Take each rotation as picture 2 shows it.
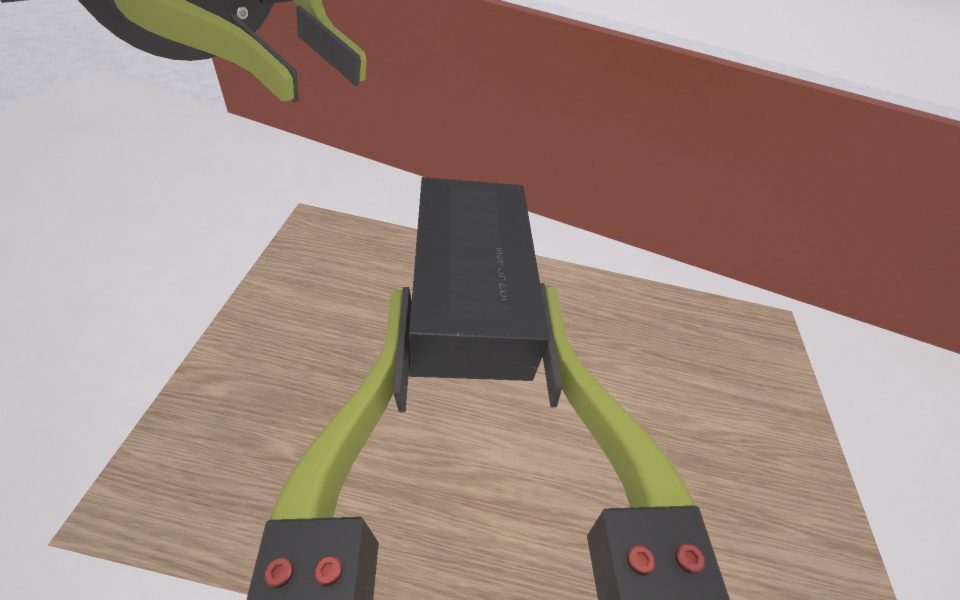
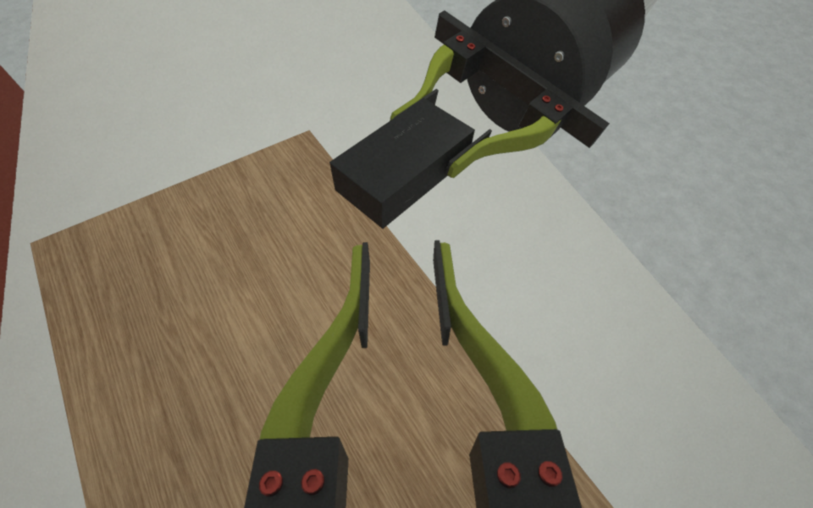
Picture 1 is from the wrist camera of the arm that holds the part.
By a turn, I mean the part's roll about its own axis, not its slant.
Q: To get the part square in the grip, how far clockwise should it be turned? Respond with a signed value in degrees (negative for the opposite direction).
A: 7
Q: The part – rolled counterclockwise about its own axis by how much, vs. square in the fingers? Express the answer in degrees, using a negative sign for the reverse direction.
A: 7
